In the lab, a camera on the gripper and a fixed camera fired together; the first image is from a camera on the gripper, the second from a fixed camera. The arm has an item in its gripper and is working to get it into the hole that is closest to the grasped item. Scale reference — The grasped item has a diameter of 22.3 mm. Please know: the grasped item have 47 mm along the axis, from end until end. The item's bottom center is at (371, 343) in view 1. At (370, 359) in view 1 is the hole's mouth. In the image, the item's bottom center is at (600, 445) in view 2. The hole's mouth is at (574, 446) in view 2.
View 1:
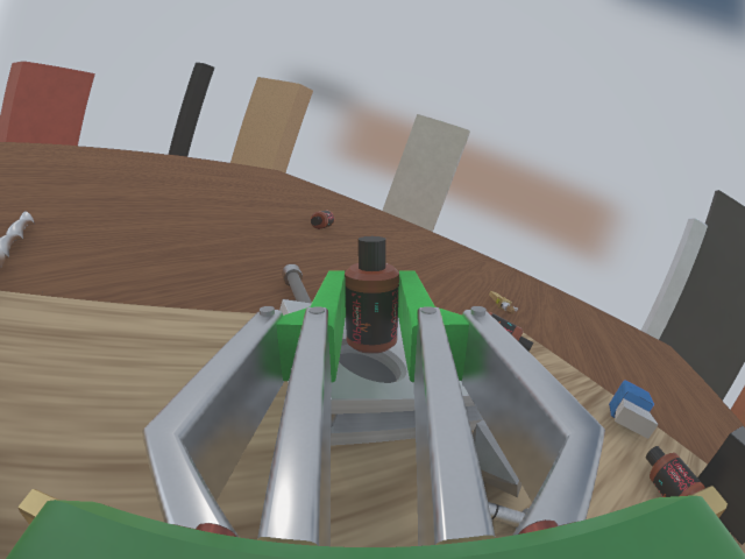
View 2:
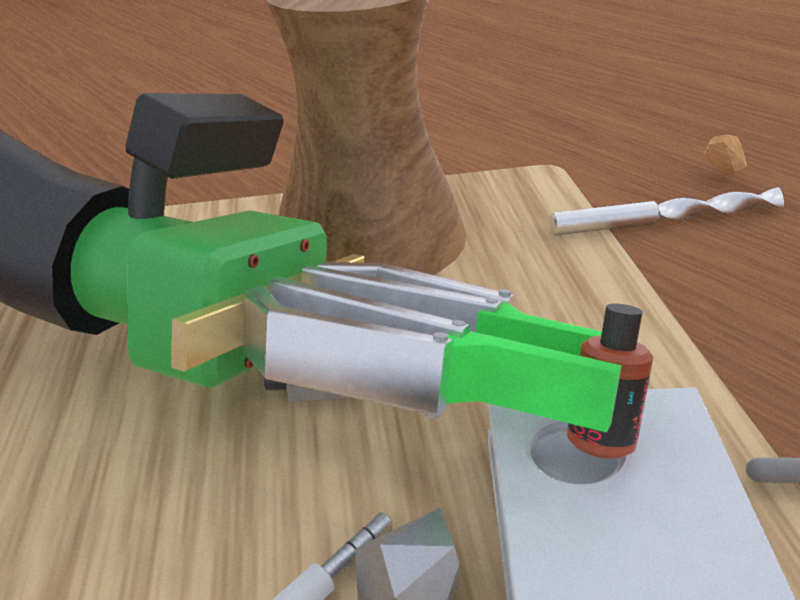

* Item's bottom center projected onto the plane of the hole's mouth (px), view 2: (599, 452)
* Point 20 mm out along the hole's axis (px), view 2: (579, 401)
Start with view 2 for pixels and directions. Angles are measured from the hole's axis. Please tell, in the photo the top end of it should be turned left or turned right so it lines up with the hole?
left
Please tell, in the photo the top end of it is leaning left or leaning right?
right
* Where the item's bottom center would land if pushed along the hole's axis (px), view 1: (369, 349)
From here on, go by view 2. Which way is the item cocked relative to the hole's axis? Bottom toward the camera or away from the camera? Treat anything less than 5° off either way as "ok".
Toward
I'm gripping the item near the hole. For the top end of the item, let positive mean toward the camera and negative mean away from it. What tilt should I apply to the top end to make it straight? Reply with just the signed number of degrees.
19.0
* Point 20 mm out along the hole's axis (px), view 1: (386, 318)
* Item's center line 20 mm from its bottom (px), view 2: (610, 388)
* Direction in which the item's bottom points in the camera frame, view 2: [-0.09, 0.95, 0.28]
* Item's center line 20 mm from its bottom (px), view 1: (371, 301)
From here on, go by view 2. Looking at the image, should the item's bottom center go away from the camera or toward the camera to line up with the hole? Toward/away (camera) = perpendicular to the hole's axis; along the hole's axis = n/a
Away
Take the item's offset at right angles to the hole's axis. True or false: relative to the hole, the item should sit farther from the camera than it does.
True
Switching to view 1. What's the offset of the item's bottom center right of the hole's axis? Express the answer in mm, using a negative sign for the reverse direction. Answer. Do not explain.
-1.9
